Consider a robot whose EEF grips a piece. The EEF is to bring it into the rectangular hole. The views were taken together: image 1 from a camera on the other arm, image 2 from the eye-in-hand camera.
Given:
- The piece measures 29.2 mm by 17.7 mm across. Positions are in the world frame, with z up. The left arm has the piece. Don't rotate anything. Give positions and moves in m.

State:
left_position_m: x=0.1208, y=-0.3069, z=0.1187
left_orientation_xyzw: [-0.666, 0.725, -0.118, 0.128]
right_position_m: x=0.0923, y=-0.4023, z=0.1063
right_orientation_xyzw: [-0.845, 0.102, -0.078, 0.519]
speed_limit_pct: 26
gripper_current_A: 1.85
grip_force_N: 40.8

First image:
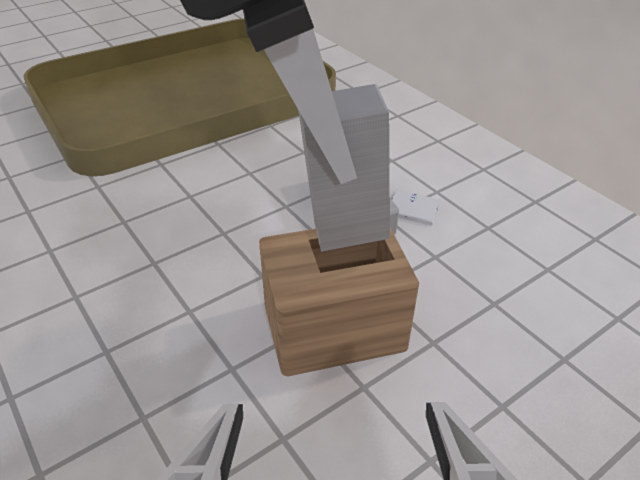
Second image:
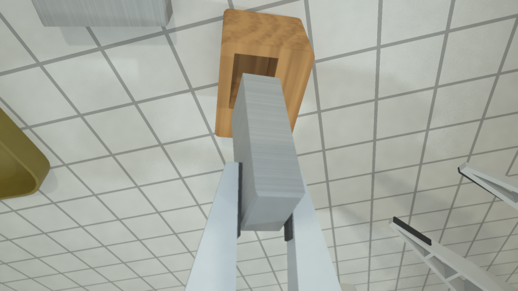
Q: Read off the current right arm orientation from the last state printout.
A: [-0.845, 0.102, -0.078, 0.519]
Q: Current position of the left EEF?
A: x=0.1208, y=-0.3069, z=0.1187
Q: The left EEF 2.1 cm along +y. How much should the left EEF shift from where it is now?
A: x=0.0000, y=0.0210, z=0.0000
